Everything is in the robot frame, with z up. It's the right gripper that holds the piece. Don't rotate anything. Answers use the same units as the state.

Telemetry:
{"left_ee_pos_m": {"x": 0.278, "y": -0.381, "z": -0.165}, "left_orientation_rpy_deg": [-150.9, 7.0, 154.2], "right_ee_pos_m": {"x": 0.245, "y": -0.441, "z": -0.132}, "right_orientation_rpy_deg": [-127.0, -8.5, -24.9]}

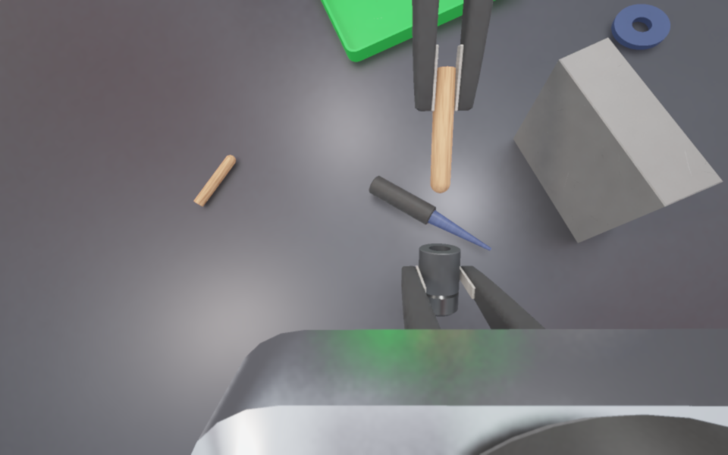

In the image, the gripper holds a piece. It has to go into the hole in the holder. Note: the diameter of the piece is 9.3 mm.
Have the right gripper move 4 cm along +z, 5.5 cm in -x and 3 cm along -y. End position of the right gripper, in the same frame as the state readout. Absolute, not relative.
{"x": 0.190, "y": -0.471, "z": -0.092}

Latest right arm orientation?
[-127.0, -8.5, -24.9]
